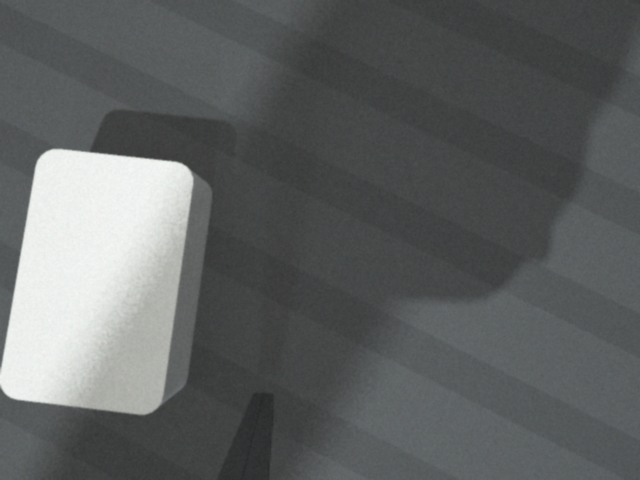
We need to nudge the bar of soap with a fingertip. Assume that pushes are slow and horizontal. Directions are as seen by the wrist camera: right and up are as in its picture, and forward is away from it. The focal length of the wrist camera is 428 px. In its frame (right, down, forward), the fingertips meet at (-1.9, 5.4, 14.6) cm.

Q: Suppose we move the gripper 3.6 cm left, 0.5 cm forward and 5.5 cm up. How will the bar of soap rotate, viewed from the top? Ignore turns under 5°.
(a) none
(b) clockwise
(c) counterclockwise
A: c
